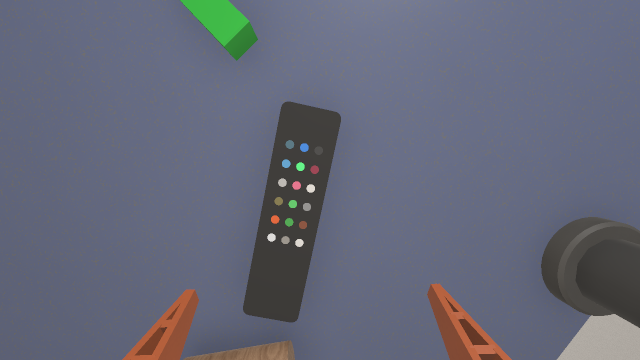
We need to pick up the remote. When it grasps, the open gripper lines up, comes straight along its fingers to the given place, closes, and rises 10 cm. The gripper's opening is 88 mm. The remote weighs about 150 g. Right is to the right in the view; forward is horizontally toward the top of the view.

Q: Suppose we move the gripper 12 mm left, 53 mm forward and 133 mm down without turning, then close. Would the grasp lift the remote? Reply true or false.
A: true

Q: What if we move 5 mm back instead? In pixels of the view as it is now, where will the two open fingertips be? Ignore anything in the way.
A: [197, 306] and [428, 300]

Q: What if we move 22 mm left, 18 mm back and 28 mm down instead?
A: [178, 297] and [357, 293]

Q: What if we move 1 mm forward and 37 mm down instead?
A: [227, 252] and [396, 249]

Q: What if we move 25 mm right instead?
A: [265, 293] and [493, 288]

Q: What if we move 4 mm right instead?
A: [208, 294] and [439, 289]

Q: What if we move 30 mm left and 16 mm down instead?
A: [144, 274] and [346, 270]
